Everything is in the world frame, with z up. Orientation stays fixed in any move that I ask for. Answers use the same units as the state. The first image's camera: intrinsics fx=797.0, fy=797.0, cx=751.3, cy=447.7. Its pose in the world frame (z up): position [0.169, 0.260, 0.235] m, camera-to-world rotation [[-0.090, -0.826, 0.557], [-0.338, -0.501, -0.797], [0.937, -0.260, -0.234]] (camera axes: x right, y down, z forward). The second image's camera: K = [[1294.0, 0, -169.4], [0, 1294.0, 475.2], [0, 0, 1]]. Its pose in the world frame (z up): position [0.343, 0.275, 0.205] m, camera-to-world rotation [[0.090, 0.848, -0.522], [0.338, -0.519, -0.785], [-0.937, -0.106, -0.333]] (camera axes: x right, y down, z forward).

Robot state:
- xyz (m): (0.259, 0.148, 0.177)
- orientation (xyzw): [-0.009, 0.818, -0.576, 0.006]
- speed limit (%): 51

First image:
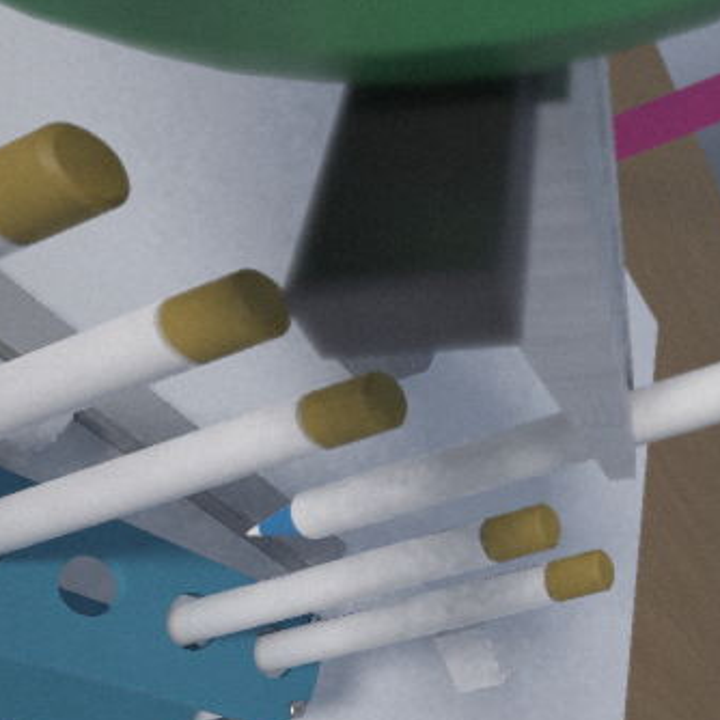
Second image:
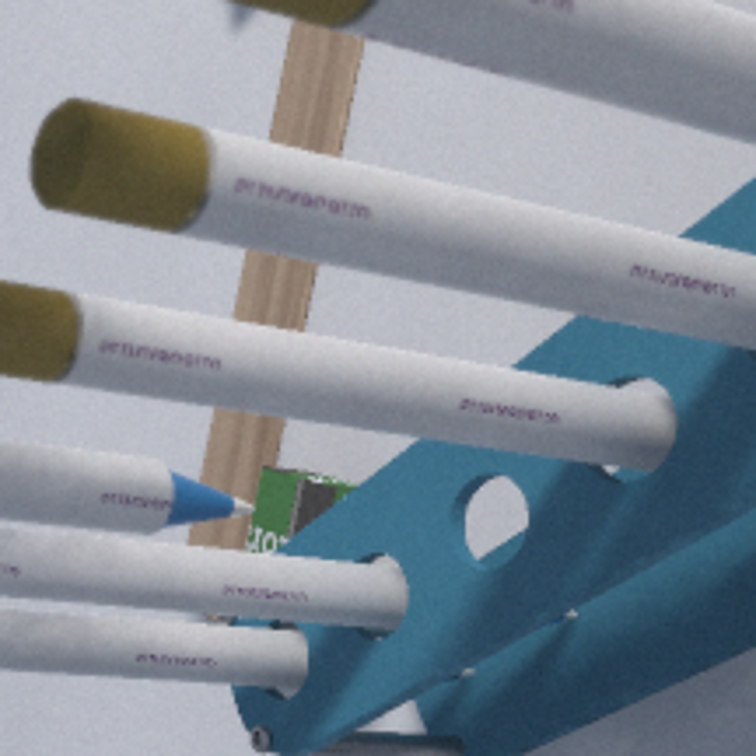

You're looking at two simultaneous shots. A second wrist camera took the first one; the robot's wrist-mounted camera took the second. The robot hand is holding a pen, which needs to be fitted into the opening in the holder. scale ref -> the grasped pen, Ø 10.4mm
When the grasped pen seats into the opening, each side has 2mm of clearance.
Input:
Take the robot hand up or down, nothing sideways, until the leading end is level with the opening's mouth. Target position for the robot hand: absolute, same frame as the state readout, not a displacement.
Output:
(0.259, 0.148, 0.135)
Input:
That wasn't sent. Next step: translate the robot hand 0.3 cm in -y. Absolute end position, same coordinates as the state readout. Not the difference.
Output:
(0.259, 0.145, 0.177)
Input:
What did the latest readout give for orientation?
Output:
[-0.009, 0.818, -0.576, 0.006]
